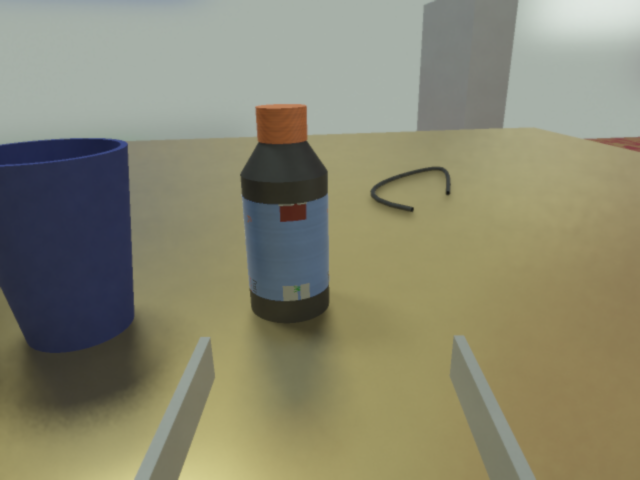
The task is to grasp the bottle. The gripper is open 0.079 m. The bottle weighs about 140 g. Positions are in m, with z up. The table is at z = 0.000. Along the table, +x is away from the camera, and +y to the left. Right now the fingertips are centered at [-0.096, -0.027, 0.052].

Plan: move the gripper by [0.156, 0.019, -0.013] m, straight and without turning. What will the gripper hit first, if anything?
Nothing

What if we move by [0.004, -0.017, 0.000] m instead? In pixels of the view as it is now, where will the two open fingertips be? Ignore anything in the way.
[265, 347] and [497, 346]

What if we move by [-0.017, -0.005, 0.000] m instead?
[216, 389] and [481, 388]

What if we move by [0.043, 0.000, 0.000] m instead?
[235, 295] and [423, 294]

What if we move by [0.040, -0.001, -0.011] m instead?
[238, 321] and [425, 320]
